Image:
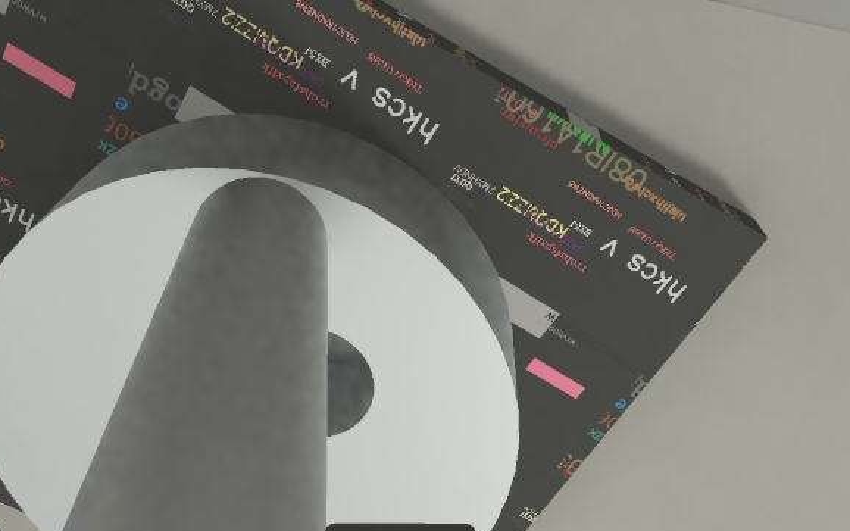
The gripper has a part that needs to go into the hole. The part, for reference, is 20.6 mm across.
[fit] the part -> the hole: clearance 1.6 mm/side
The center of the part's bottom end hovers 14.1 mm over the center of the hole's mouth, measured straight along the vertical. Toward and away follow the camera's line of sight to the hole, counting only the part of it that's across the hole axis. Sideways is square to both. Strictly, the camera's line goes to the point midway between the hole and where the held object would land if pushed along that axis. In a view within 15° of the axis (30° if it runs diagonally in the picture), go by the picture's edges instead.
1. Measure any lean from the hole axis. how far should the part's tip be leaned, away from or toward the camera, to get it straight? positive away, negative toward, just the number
-7°
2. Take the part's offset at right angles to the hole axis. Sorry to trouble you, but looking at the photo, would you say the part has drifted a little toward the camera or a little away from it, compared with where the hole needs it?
toward
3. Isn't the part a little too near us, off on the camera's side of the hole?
Yes
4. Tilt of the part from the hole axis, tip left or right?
Left
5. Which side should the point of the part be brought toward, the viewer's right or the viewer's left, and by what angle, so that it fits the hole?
The viewer's right, 5°
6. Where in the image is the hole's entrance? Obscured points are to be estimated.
(310, 384)
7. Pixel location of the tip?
(260, 243)
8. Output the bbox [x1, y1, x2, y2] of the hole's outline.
[246, 327, 373, 437]
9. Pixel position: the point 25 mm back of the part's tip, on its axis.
(247, 305)
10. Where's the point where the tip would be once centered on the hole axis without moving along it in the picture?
(298, 427)
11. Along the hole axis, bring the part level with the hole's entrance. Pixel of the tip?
(276, 209)
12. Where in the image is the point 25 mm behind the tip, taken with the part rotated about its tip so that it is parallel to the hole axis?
(224, 319)
